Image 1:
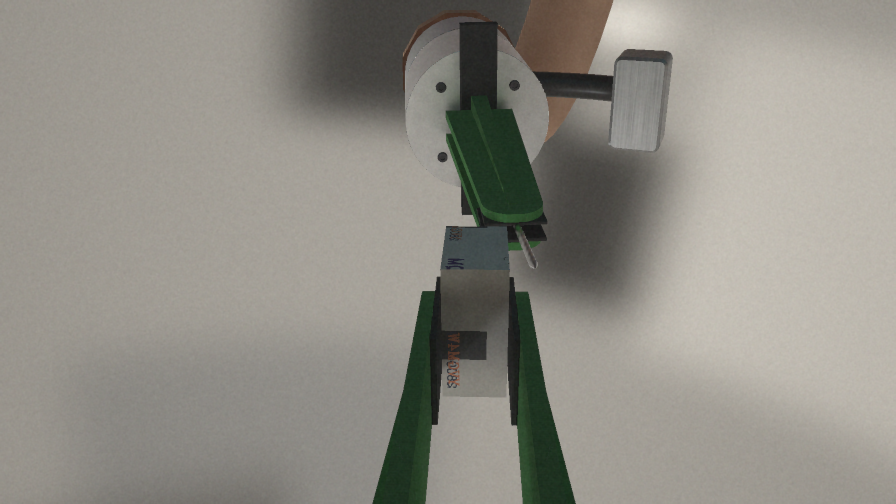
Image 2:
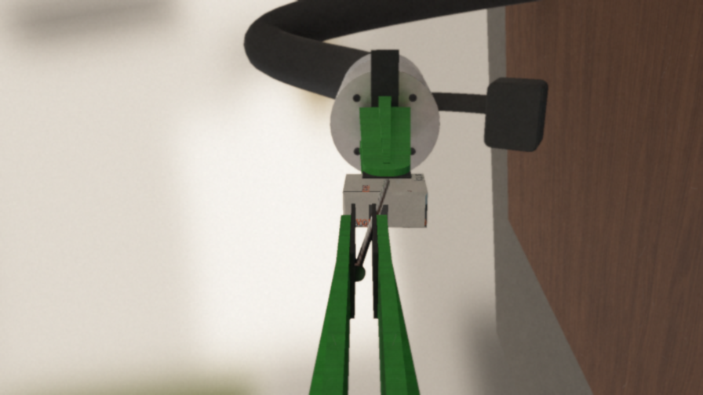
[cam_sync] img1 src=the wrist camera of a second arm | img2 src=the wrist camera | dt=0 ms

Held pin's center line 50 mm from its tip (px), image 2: [365, 244]
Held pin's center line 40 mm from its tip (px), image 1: [518, 229]
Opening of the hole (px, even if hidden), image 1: [469, 299]
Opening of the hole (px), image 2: [373, 215]
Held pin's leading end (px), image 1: [535, 268]
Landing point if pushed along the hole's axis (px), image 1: [537, 281]
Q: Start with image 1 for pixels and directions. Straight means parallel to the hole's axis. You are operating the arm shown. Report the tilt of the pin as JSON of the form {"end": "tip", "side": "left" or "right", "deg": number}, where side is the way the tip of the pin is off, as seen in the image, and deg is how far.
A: {"end": "tip", "side": "right", "deg": 4.3}
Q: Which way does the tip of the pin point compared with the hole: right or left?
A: Right
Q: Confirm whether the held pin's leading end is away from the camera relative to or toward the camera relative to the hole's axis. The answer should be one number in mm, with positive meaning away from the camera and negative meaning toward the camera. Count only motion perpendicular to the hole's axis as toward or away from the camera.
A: -4
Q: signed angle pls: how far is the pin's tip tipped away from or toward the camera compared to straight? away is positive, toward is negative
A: -7.8°
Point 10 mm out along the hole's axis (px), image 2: [373, 225]
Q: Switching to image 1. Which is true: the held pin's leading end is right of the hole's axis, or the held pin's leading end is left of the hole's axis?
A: Right
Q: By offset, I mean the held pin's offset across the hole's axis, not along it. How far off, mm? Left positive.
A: -17 mm
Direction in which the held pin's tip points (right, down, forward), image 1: [0.03, 0.28, -0.96]
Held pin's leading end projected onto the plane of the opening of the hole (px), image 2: [388, 173]
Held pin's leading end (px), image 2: [388, 179]
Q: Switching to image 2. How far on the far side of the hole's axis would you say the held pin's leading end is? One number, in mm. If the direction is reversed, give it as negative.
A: -17
